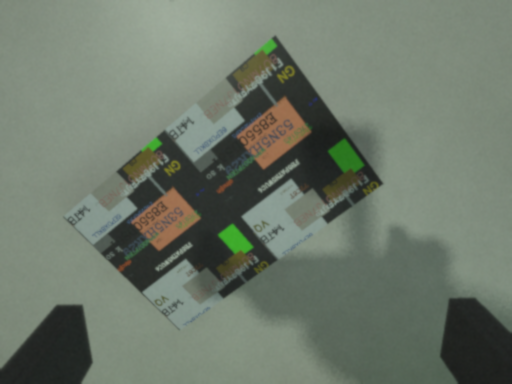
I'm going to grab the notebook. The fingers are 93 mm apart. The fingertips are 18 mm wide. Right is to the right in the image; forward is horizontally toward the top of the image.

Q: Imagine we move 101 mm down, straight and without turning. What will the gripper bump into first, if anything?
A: Nothing
